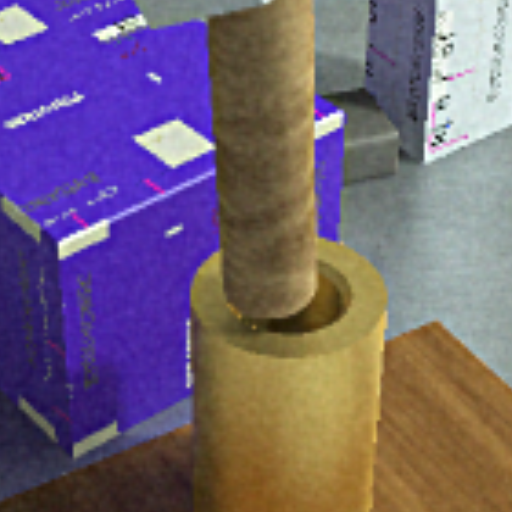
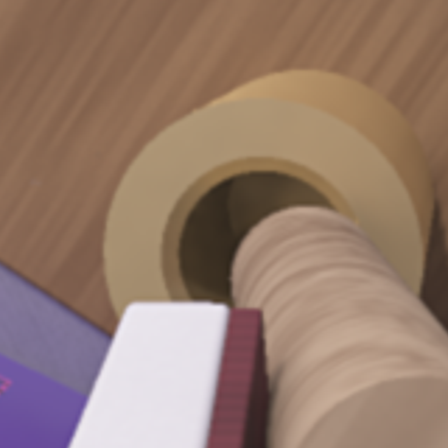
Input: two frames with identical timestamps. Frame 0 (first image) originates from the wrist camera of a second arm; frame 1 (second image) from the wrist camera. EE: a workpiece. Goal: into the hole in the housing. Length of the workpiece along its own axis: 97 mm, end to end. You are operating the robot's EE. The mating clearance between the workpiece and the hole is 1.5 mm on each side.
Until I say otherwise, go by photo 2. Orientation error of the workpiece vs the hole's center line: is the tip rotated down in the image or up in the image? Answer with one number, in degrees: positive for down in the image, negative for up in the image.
1
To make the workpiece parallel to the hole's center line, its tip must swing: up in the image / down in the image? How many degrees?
Up, 1°
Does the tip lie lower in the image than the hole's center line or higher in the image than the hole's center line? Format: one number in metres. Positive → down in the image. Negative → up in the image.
0.0017
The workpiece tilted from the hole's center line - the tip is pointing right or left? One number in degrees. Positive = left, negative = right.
9
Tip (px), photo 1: (269, 283)
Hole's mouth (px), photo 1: (288, 293)
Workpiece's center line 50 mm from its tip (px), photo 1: (261, 75)
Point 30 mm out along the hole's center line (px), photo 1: (293, 161)
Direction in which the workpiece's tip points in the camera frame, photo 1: [0.00, 0.72, 0.70]
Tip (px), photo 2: (307, 282)
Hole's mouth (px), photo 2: (263, 259)
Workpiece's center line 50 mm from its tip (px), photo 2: (348, 366)
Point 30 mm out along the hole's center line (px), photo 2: (231, 304)
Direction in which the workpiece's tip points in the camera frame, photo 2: [-0.16, -0.22, 0.96]
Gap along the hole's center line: 0.0057 m
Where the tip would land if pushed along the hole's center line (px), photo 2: (312, 274)
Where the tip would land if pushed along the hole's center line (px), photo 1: (269, 308)
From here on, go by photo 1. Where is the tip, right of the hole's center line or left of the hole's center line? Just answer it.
Left
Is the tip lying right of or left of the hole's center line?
Left
